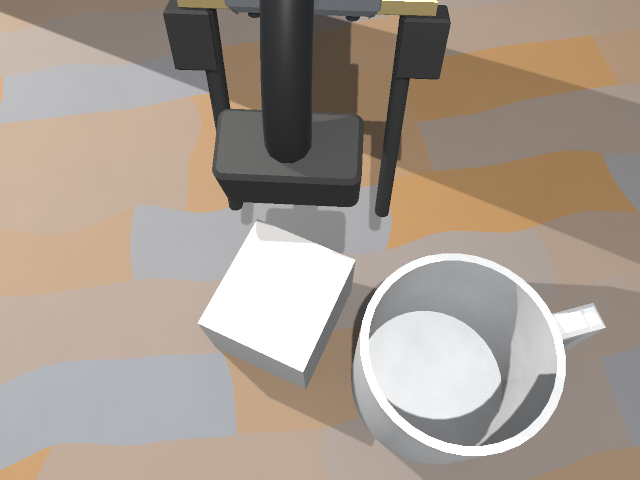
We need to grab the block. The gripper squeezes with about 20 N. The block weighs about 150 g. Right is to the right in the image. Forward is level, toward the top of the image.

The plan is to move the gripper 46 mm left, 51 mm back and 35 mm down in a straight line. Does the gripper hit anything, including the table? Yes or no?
Yes
